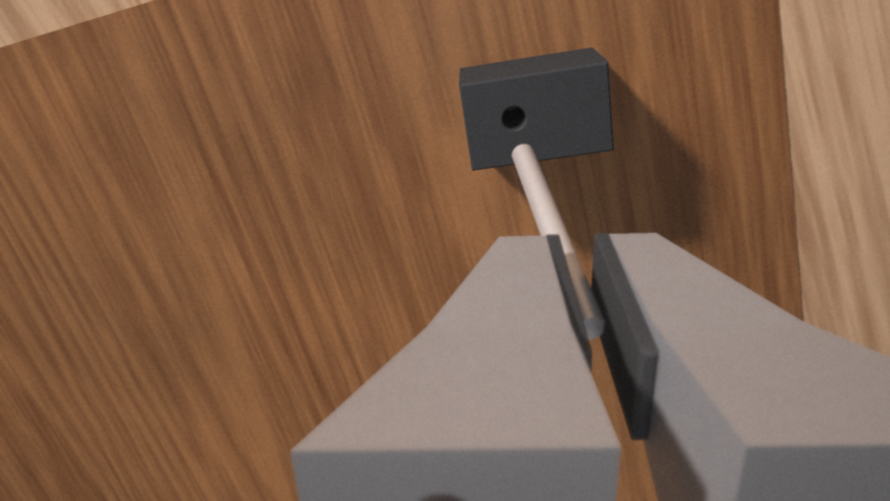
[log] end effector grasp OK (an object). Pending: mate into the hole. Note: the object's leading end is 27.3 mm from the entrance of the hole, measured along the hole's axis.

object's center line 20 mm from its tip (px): (547, 217)
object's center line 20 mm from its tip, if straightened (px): (532, 189)
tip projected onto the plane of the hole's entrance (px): (513, 118)
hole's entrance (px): (514, 118)
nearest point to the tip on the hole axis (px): (523, 153)
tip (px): (522, 153)
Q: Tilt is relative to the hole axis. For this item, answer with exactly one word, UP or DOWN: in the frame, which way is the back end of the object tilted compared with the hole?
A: DOWN
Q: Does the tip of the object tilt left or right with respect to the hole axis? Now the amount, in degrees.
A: 8° left
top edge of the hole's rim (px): (514, 106)
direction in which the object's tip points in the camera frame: [-0.11, -0.62, 0.78]
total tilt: 16°
